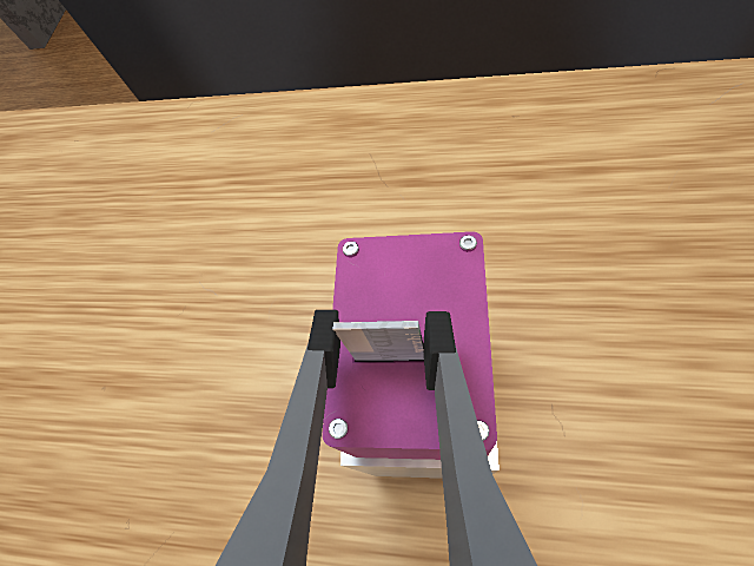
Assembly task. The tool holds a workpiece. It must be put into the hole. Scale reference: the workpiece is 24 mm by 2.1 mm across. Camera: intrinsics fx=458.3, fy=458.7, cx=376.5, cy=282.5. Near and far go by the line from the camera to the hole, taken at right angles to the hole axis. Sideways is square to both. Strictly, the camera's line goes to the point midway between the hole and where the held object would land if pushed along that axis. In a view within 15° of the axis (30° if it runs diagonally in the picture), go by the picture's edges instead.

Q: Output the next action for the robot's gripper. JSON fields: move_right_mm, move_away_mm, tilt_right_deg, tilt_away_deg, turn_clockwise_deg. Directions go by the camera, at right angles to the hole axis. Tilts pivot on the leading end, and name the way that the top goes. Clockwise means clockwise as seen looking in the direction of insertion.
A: {"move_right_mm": -0.1, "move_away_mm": 0.2, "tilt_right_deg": 0, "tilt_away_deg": 0, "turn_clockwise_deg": 0}
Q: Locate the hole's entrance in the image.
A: (389, 357)
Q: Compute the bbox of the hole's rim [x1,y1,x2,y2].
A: [353, 352, 426, 361]
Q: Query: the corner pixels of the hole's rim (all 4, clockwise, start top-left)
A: (354, 353), (426, 352), (426, 360), (353, 361)
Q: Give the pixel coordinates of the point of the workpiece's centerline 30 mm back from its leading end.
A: (376, 327)
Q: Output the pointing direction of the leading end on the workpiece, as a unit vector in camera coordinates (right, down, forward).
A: [0.16, 0.42, 0.89]
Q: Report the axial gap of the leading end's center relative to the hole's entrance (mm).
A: 0.2 mm
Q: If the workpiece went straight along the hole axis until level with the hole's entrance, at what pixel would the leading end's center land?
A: (390, 357)
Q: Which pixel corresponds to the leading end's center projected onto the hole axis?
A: (389, 356)
